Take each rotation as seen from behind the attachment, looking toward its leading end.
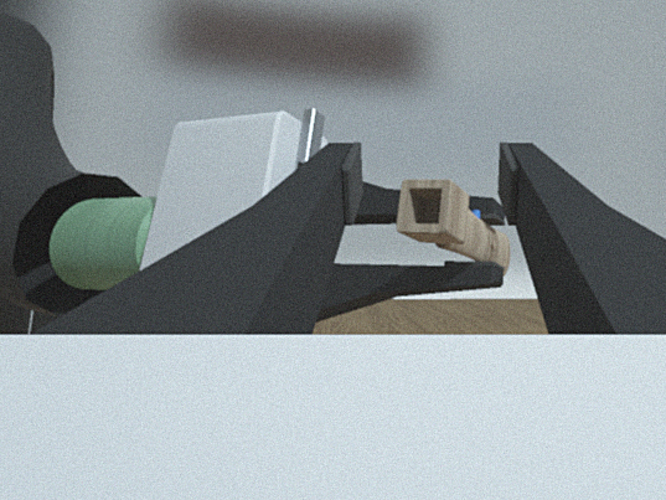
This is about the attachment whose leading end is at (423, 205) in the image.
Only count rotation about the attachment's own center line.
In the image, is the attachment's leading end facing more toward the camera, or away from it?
Toward
